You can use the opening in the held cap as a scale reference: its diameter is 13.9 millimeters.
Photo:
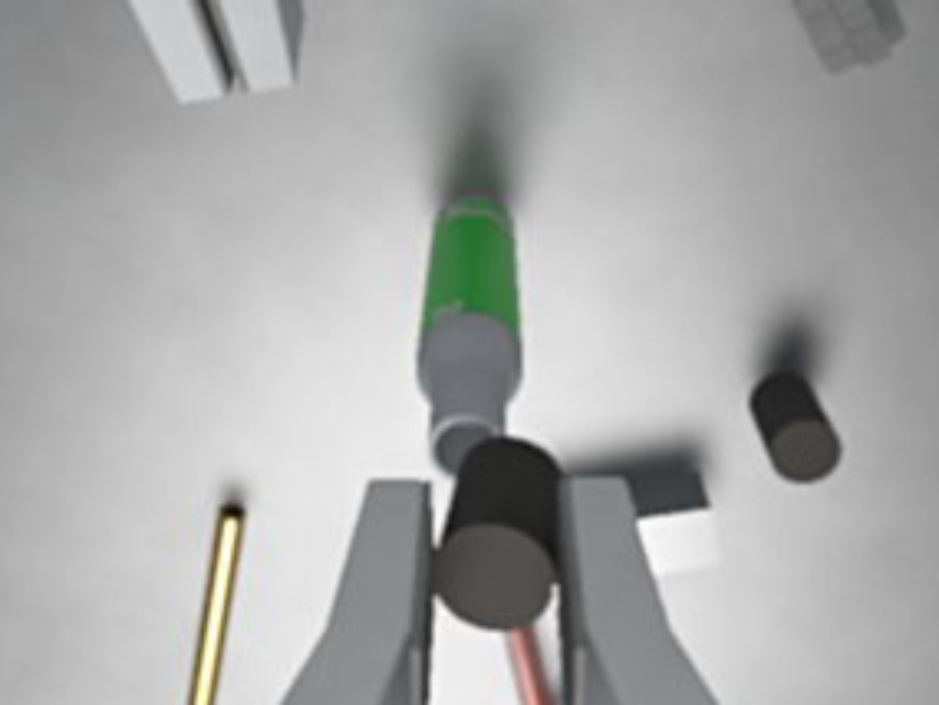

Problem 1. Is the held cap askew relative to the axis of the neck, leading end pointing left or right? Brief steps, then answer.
Leading end at [510, 483]
20 mm back along its center line: [495, 565]
If it were straight, that would be at [513, 569]
The difference has a component of 18.4 px left
At about 7.27 px/mm, that's 18.4 / 7.27 = 2.5 mm
Its back end leans asin(2.5 / 20) = 7° that way, so its leading end points right
Answer: Right

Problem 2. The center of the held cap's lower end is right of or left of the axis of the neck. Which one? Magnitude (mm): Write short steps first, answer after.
Leading end at [510, 483], neck at [466, 450]
Gap along the axis ≈ 9.8 mm
Pushed straight on, it lands at [509, 447]
Its miss has a component of 42.8 px right
Scale that way ≈ 6.14 px/mm
Offset = 42.8 / 6.14 = 7.0 mm
Answer: 7.0 mm right
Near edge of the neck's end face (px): [466, 414]
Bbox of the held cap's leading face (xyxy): [456, 434, 566, 530]
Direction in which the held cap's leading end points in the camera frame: [0.13, -0.28, 0.95]
